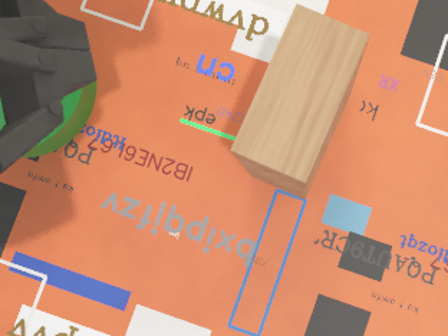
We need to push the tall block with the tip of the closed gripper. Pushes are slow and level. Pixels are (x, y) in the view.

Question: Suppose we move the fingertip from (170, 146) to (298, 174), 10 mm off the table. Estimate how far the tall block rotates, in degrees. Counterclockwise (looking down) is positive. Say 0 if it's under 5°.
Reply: 42
